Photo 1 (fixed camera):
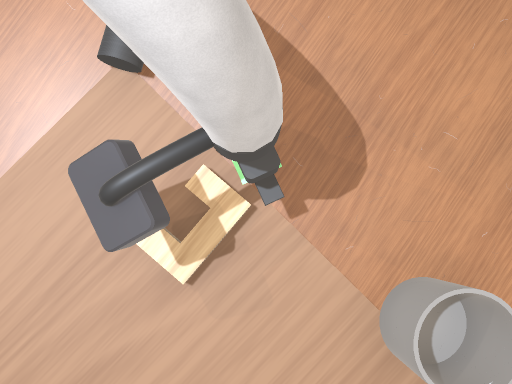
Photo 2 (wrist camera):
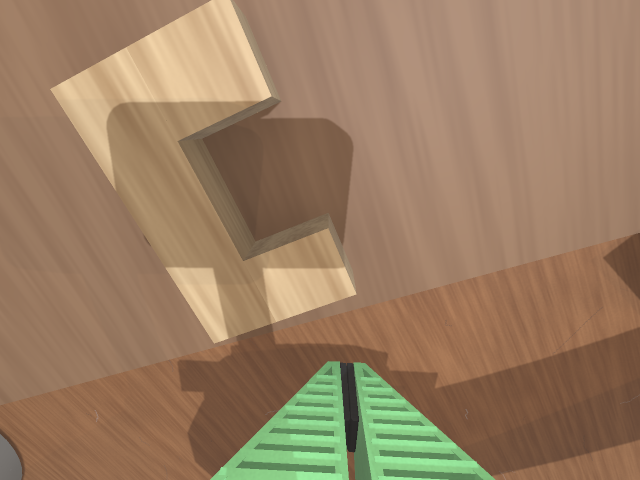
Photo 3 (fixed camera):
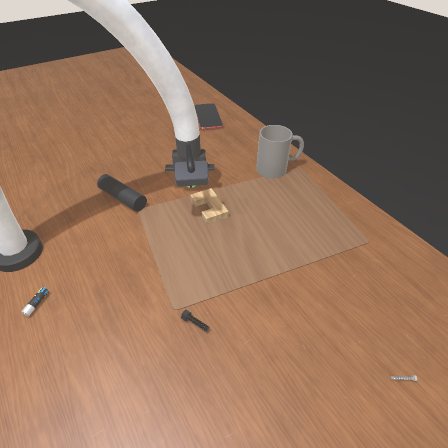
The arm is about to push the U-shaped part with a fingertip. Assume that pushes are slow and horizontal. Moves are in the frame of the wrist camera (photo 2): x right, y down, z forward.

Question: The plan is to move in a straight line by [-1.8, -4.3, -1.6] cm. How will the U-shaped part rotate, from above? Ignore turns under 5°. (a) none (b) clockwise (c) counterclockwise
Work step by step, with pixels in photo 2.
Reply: The push goes from [345, 377] to [293, 261].
In photo 2, it goes mostly up.
The center of mass is at [217, 200]. Projected to the push's height, it's at [213, 203].
The push's line passes right of the center of mass.
Pushing up, right of the center of mass, turns it counterclockwise.
Answer: c
